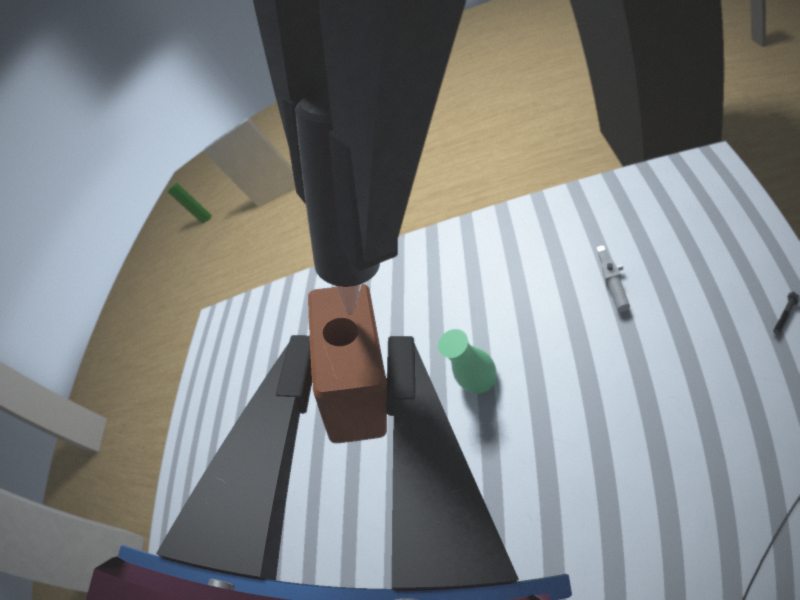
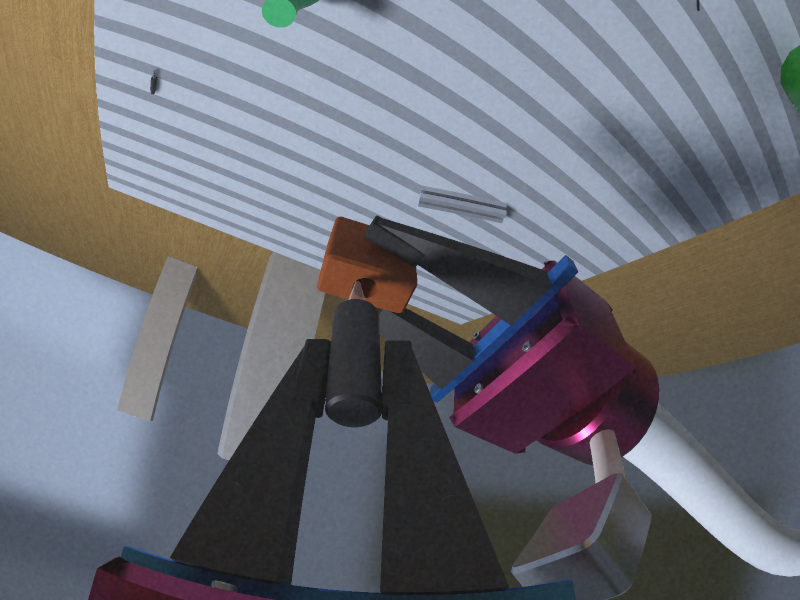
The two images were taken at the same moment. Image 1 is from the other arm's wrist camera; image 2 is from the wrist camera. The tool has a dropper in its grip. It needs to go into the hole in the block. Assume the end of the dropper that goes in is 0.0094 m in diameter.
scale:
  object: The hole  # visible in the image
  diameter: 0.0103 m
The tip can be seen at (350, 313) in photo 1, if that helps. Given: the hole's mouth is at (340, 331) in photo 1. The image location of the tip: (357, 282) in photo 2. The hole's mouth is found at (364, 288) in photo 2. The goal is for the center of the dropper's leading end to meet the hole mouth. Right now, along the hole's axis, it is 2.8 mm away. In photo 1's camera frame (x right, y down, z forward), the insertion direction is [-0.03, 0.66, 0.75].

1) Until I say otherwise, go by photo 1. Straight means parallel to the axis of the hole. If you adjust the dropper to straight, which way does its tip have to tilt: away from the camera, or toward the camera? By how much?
Toward the camera, 2 degrees

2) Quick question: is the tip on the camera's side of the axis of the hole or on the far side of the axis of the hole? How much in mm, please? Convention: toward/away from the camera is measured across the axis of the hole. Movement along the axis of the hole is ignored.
far side, 4.1 mm

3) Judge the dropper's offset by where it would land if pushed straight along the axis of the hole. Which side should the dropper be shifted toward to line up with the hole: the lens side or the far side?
the lens side

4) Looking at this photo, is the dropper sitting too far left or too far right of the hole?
It's sitting too far right.

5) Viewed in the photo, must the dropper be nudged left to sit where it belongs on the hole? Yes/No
Yes

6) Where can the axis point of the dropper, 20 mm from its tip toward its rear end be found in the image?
(347, 263)

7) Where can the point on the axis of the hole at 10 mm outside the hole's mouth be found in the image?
(337, 309)

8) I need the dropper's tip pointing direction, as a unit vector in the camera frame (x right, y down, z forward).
[-0.05, 0.64, 0.77]

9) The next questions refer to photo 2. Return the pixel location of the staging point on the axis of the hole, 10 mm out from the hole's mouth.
(363, 303)

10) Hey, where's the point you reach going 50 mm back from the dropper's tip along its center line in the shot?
(354, 380)

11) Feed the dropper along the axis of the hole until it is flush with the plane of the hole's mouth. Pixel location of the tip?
(358, 278)

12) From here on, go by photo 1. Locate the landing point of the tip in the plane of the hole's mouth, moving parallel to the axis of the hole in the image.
(351, 319)
